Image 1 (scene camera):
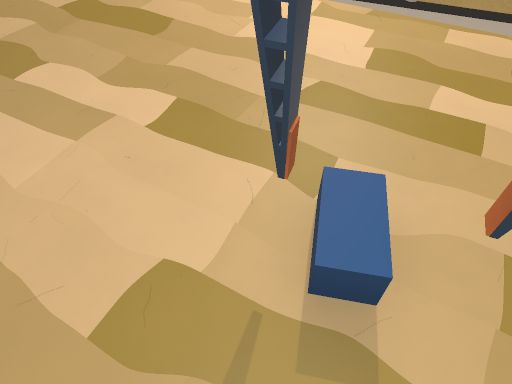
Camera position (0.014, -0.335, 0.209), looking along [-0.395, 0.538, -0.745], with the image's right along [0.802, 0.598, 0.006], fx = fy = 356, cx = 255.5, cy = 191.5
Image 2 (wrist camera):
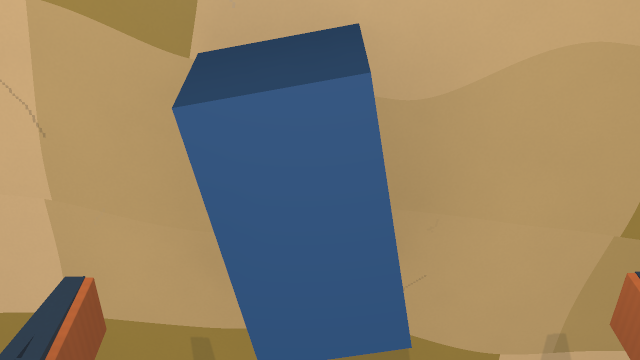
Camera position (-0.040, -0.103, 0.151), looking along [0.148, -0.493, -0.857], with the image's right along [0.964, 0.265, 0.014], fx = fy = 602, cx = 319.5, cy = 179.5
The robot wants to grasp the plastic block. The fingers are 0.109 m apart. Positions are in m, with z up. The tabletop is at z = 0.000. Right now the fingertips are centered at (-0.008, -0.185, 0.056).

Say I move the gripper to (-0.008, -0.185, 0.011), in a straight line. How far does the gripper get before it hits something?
All the way

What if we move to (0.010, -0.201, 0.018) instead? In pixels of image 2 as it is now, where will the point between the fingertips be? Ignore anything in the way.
(391, 262)

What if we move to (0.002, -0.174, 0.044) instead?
(414, 237)
